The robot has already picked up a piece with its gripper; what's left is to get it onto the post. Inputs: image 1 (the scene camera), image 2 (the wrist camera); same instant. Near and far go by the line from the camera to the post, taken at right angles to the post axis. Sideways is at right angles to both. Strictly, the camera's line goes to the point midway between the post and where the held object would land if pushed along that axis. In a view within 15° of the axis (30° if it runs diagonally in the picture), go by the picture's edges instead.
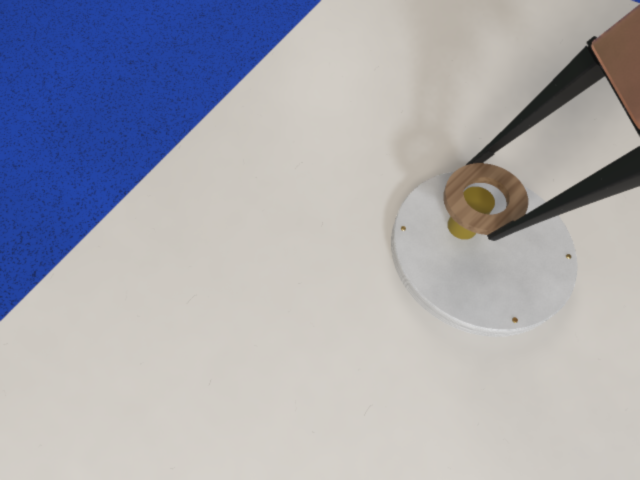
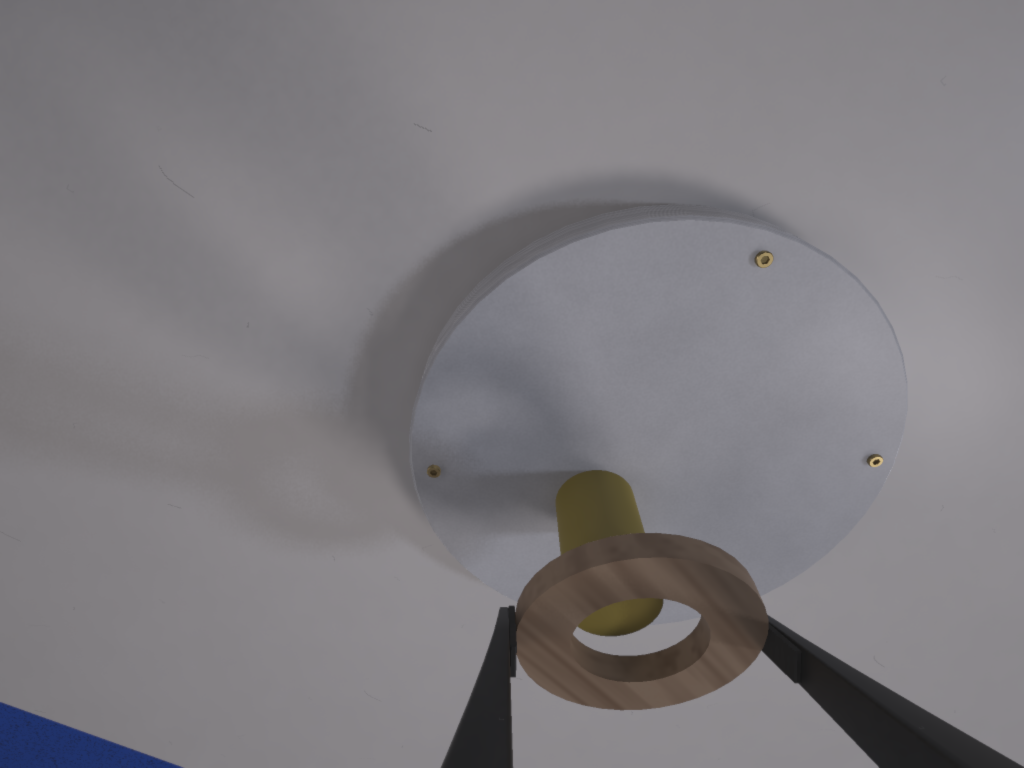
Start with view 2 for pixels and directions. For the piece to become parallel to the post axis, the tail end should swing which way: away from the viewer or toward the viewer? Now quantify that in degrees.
3° toward
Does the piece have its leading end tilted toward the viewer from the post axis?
yes
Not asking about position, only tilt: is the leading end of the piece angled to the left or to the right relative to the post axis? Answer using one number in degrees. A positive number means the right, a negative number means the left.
1
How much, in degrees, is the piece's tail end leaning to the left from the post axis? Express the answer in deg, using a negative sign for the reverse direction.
1
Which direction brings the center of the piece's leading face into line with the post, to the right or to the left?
left
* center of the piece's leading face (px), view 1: x=483, y=200
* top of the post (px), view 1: x=478, y=199
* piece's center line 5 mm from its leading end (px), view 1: x=485, y=197
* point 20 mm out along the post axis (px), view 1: x=487, y=184
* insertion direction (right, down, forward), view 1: [-0.03, 0.49, 0.87]
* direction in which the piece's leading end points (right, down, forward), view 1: [0.03, 0.48, 0.88]
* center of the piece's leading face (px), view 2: x=634, y=616
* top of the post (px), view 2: x=614, y=604
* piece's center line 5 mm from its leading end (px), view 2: x=638, y=634
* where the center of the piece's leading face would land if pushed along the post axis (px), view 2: x=631, y=601
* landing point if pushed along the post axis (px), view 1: x=481, y=204
